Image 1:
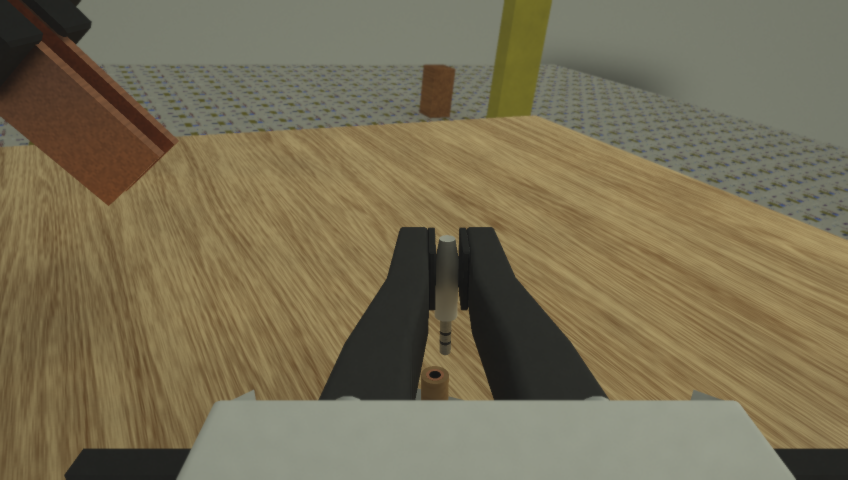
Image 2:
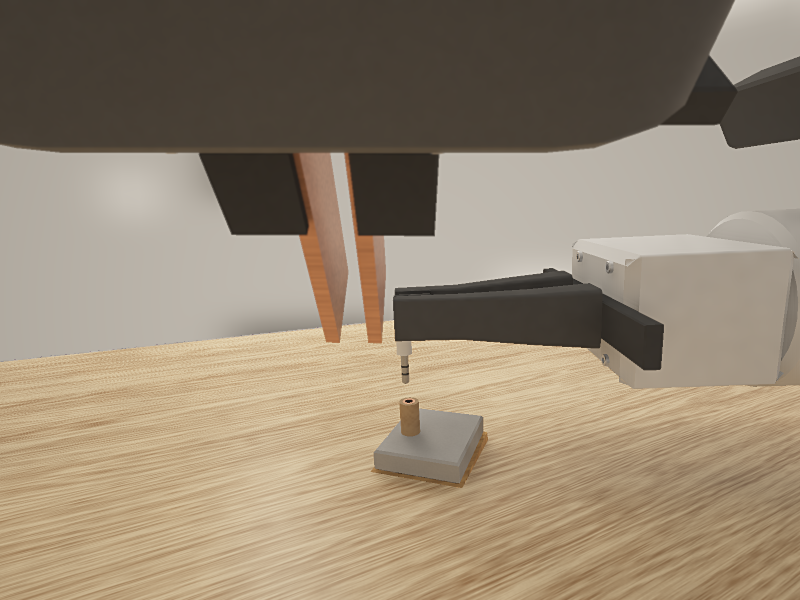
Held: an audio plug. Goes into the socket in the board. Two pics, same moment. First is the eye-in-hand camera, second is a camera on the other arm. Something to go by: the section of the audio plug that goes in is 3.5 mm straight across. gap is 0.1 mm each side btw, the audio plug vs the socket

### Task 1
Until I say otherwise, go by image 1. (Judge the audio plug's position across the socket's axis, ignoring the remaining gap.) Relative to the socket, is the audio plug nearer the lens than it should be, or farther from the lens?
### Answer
Farther
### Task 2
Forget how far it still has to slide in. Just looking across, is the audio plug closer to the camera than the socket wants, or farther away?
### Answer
farther away
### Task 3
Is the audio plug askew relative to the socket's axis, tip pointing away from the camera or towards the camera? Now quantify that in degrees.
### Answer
0°
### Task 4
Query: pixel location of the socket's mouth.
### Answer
[435, 374]
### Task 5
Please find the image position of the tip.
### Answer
[445, 352]
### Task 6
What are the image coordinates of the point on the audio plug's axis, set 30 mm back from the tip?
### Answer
[446, 268]
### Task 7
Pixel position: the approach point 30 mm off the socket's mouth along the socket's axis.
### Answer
[436, 292]
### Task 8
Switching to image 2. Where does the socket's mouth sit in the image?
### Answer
[408, 401]
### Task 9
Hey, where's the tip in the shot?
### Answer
[405, 382]
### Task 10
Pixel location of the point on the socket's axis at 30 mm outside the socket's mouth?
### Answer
[405, 337]
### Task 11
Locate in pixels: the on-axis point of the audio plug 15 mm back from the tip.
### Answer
[404, 351]
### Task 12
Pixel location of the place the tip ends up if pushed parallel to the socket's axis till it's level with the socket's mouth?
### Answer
[406, 398]
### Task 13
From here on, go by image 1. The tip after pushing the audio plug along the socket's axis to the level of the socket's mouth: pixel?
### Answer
[444, 372]
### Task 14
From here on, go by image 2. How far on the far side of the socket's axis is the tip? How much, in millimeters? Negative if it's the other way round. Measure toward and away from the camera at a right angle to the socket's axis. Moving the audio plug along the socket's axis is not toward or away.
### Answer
3.1
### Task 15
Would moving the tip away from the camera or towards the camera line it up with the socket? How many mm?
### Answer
towards, 3.1 mm
